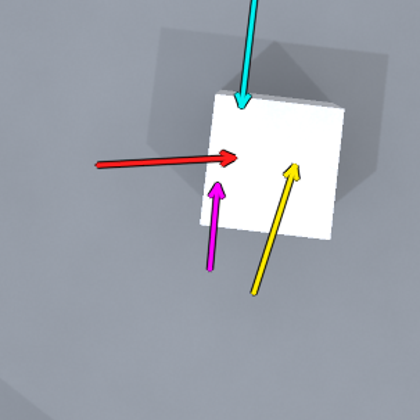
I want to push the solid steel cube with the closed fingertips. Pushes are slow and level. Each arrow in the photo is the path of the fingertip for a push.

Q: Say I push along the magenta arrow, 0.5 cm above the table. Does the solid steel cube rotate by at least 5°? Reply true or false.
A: true
